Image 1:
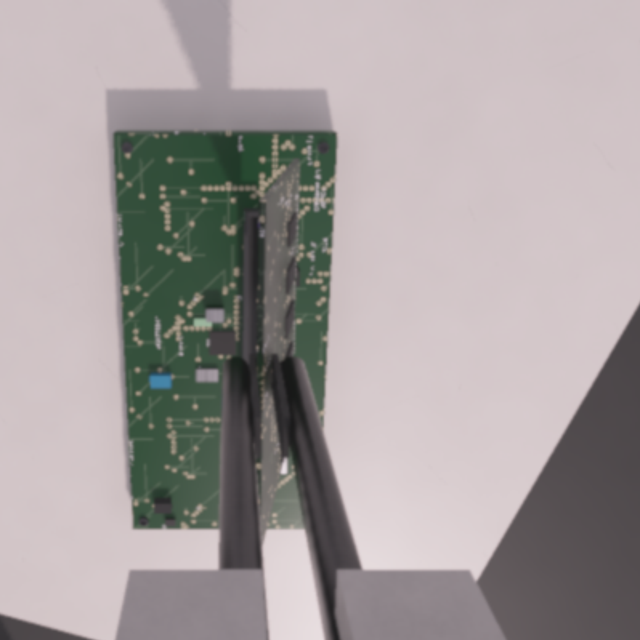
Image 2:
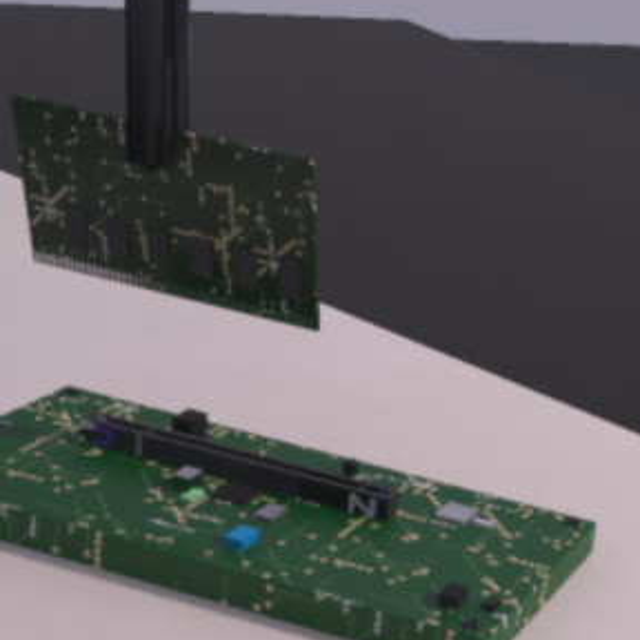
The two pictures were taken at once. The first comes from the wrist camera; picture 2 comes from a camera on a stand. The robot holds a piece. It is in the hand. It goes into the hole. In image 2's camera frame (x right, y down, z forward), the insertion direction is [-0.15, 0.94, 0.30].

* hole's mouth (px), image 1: (252, 333)
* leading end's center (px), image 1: (293, 303)
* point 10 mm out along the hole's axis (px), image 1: (253, 345)
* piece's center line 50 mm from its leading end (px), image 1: (263, 384)
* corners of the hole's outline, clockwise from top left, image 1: (249, 218), (259, 218), (255, 437), (247, 437)
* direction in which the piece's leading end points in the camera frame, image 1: [0.25, -0.26, 0.93]
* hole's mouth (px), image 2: (237, 453)
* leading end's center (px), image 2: (174, 295)
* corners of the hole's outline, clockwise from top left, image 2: (90, 417), (97, 414), (389, 490), (384, 494)
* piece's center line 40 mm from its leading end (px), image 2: (162, 174)
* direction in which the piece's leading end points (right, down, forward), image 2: [-0.08, 0.85, 0.52]
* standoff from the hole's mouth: 39 mm
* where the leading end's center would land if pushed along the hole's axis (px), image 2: (167, 418)
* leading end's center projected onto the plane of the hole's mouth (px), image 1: (282, 262)
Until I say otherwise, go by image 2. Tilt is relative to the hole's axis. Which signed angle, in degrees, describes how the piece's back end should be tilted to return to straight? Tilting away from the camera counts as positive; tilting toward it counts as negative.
+12.7°
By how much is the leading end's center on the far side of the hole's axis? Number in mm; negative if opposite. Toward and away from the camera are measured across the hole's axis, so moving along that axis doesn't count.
+25
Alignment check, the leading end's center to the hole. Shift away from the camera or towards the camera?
towards
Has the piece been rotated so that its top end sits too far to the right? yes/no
no
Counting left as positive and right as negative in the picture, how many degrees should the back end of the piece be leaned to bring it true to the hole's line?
-6.9°
